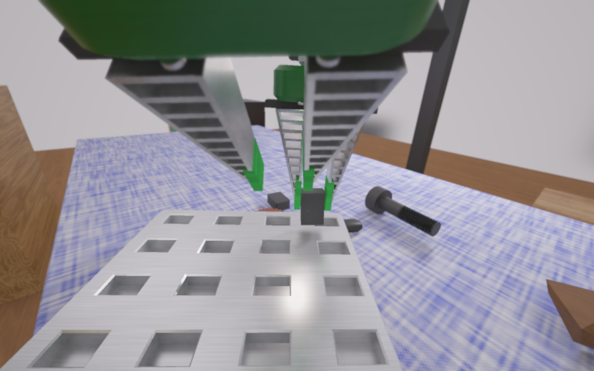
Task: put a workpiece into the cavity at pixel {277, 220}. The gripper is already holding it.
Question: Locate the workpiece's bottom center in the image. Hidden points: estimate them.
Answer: [311, 222]

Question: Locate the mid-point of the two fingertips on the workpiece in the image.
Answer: [311, 205]

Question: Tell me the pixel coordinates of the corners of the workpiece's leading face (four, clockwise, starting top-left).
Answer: [301, 219], [321, 218], [322, 225], [301, 225]

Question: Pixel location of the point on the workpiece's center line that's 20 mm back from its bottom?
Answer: [312, 204]

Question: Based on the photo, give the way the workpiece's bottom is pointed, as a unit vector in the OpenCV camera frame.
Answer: [0.00, 0.93, 0.37]

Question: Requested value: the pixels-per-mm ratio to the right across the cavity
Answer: 0.9

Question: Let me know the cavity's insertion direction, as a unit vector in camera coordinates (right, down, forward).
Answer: [-0.04, 0.92, 0.39]

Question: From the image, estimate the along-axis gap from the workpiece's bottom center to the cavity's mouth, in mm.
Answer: 8 mm

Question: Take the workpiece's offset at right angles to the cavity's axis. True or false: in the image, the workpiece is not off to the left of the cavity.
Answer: True

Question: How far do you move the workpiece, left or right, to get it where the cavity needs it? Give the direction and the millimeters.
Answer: 35 mm left

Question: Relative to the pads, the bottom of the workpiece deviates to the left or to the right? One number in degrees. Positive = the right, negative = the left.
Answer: 3

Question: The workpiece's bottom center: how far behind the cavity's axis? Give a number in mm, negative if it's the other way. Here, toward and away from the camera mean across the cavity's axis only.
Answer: -13
